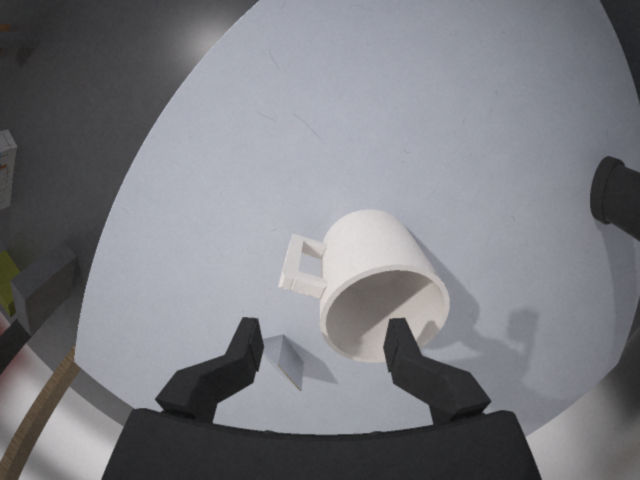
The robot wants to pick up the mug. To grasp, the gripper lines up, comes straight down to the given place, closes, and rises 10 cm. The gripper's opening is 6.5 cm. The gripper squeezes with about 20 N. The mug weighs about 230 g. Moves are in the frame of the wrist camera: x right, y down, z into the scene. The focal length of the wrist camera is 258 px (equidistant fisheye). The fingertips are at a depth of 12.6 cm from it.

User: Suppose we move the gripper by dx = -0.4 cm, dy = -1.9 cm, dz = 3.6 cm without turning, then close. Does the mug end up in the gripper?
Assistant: Yes.

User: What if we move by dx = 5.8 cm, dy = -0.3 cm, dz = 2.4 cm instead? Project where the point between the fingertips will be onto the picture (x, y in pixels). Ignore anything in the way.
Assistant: (415, 312)

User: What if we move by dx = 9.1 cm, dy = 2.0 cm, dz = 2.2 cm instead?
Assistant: (457, 341)

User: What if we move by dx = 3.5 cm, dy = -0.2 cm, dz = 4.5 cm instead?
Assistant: (373, 308)

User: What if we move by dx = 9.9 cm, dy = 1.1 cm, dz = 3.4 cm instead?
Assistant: (460, 322)
